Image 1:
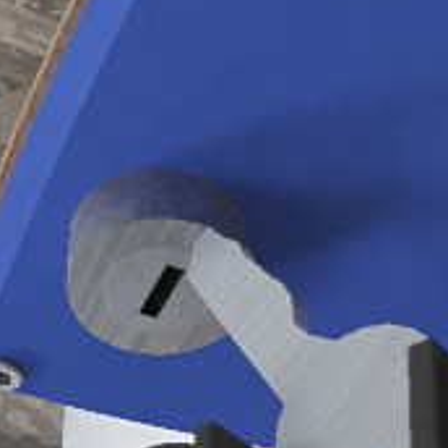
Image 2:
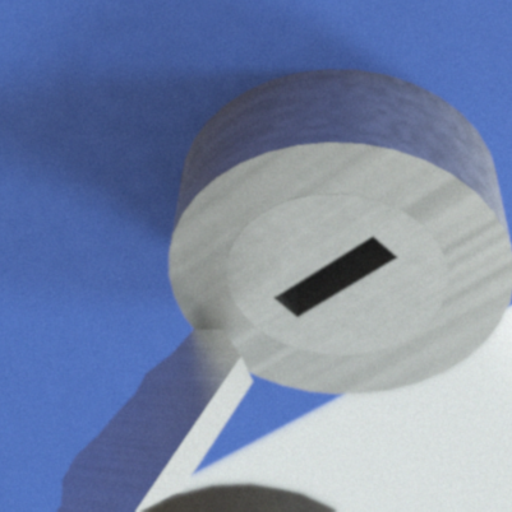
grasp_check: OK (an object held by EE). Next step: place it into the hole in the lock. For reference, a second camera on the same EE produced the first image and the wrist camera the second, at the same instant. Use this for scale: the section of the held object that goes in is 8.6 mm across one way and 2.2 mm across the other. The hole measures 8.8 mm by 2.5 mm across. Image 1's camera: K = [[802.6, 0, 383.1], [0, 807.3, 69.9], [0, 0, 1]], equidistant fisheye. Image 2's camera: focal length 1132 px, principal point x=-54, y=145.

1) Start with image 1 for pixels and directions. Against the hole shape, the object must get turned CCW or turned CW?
CCW
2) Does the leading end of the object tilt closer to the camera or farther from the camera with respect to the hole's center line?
Farther
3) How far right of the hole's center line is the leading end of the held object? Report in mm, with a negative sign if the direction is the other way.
5.9
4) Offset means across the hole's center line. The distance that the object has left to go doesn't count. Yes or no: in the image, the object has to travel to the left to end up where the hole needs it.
Yes
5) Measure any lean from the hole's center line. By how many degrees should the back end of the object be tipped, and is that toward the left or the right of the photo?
20°, toward the left.
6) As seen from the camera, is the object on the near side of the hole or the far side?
near
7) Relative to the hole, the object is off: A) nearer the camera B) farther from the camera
A
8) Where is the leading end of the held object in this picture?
x=207, y=238
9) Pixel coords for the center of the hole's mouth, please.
x=161, y=292
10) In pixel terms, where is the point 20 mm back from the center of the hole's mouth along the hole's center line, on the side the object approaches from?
x=173, y=429
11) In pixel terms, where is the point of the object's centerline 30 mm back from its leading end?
x=357, y=412
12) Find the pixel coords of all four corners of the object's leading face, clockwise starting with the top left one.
x=208, y=226, x=221, y=234, x=206, y=251, x=193, y=243
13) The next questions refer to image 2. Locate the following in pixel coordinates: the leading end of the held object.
x=213, y=341
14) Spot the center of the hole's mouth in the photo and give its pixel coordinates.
x=333, y=277
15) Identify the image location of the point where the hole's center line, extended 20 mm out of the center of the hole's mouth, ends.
x=337, y=510
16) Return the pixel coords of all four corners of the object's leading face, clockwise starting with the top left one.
x=193, y=329, x=222, y=329, x=233, y=354, x=204, y=353
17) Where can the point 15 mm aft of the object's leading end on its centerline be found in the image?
x=113, y=480
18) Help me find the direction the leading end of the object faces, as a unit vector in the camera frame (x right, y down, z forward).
[0.59, -0.50, 0.64]
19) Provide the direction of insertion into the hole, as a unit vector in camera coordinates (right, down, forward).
[0.26, -0.56, 0.79]
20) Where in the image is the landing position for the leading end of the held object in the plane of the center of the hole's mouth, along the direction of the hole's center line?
x=214, y=335
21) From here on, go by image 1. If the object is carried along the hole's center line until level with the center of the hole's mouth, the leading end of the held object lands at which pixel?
x=206, y=234
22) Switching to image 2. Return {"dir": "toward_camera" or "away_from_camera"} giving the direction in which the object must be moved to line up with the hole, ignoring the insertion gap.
{"dir": "toward_camera"}
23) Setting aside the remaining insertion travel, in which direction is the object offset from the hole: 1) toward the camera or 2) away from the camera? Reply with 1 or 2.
2
